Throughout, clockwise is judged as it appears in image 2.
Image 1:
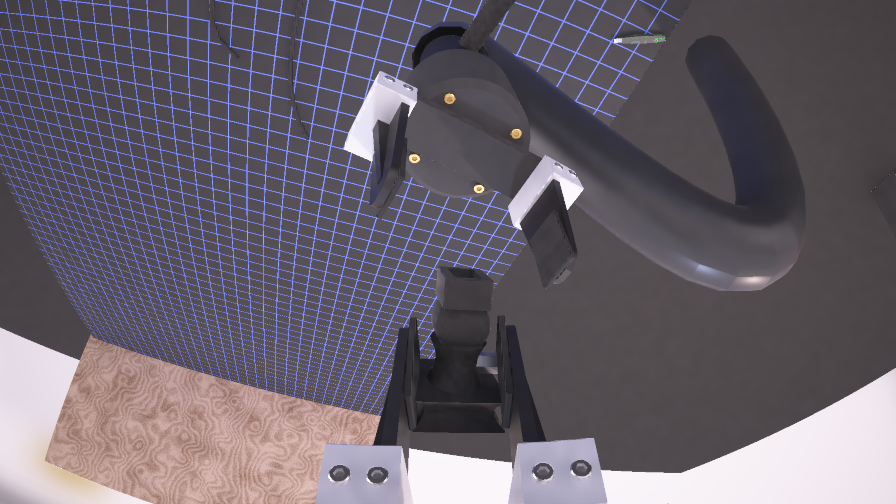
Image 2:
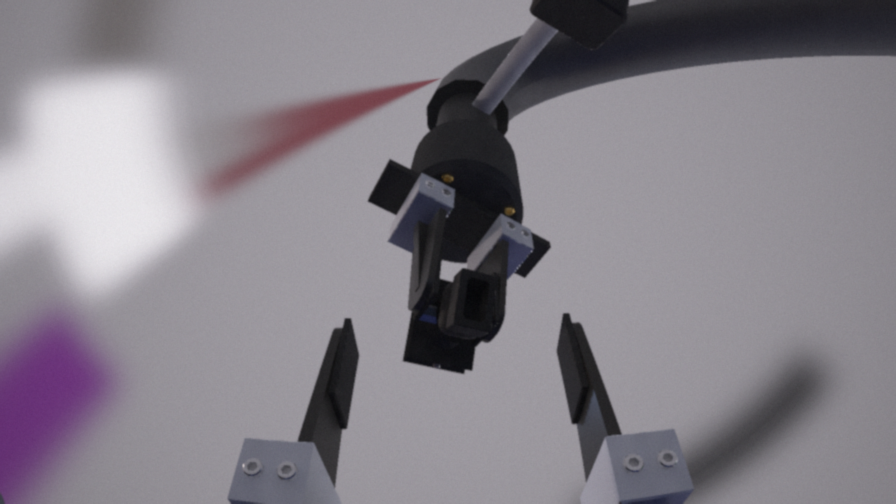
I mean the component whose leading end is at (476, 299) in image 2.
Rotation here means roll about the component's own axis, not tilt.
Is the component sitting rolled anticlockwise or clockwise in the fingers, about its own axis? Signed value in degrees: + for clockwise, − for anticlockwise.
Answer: -8
